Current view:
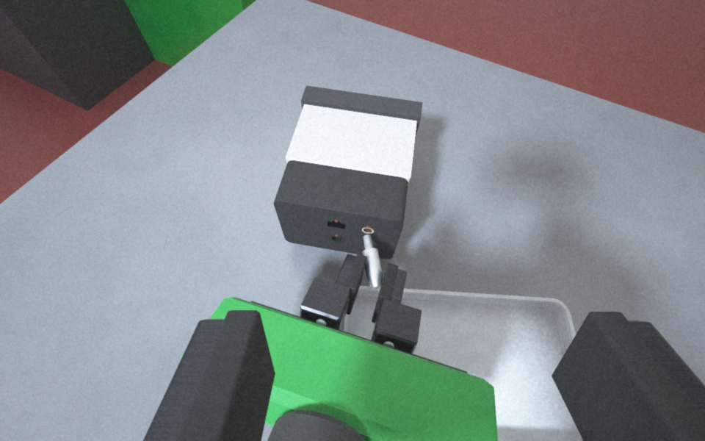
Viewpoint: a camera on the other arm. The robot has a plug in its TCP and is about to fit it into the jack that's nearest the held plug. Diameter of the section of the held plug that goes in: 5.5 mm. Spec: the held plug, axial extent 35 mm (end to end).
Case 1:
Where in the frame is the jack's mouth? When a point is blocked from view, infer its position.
[367, 230]
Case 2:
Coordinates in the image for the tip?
[366, 235]
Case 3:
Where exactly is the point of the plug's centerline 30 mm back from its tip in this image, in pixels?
[375, 279]
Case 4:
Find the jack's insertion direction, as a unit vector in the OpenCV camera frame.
[0.17, -0.85, 0.49]
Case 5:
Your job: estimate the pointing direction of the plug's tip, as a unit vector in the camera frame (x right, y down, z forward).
[-0.15, -0.89, 0.43]
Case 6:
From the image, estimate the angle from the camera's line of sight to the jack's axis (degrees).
62°
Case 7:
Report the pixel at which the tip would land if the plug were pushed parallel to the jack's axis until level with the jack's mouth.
[367, 230]
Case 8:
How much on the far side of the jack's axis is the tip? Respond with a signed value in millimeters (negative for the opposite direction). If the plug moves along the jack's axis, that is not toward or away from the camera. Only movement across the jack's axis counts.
-0.6
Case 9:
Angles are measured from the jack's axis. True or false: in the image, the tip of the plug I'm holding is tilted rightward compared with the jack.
False
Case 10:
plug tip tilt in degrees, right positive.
-19
